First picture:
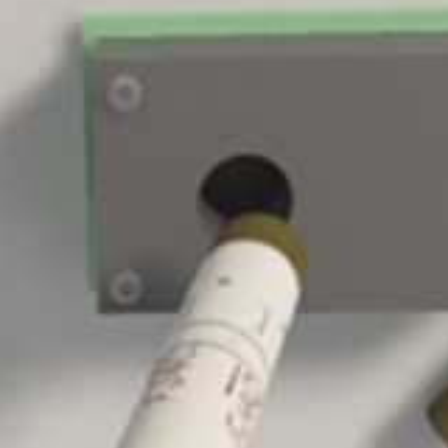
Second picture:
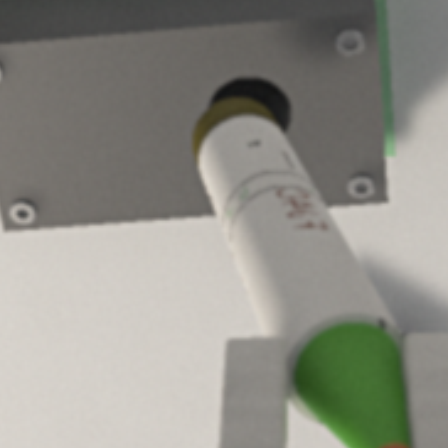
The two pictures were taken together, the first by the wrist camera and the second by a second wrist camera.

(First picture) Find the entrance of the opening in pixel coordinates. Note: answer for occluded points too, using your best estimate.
x=245, y=203
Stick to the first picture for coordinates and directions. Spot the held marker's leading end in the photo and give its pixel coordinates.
x=259, y=257
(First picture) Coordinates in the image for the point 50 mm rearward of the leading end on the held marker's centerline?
x=196, y=412
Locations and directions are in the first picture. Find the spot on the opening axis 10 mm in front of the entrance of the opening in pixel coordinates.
x=247, y=218
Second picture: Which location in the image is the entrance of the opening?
x=249, y=113
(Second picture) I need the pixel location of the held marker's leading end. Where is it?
x=234, y=137
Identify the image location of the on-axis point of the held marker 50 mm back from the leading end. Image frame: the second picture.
x=288, y=248
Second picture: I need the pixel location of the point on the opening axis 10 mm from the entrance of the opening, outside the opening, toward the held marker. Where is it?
x=248, y=138
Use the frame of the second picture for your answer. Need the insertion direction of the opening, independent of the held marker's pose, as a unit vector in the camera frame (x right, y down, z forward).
[0.02, -0.52, 0.85]
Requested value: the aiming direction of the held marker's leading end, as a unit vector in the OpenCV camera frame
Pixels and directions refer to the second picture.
[-0.19, -0.35, 0.92]
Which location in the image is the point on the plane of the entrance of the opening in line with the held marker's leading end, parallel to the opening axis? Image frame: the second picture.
x=237, y=93
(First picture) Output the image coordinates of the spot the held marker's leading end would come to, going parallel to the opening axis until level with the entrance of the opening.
x=255, y=229
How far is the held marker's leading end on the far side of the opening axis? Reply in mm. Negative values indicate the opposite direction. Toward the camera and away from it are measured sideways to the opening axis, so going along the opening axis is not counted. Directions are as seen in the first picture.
5
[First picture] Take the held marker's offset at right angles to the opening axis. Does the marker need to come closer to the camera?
Yes.
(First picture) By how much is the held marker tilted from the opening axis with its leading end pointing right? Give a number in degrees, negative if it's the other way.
14
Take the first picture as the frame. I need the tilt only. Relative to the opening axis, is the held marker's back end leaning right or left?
left
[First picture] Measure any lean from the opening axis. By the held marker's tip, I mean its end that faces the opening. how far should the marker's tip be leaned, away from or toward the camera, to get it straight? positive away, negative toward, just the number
+7°
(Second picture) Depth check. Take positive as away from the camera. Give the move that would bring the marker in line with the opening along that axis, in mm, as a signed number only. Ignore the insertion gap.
+4
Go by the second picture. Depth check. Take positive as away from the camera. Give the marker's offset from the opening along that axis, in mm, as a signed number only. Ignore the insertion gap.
-4
